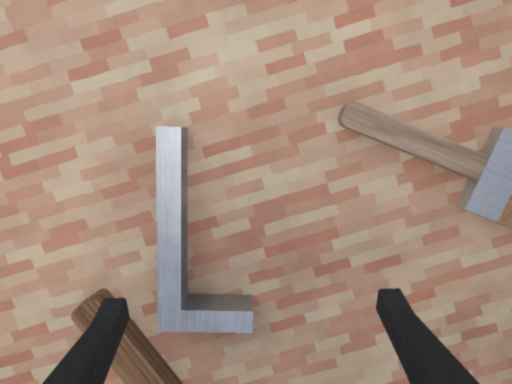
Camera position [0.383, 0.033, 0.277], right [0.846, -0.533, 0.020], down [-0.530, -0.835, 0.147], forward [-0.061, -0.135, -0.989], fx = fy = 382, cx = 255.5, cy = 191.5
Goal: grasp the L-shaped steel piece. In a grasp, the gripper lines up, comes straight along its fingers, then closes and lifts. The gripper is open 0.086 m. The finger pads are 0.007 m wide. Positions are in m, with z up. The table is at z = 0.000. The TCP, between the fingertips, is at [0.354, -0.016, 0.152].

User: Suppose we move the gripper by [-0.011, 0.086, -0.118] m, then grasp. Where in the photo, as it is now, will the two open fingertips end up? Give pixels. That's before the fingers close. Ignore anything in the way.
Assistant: [92, 121] and [231, 118]

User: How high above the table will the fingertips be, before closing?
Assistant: 0.034 m

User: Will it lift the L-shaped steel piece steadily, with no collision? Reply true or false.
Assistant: false
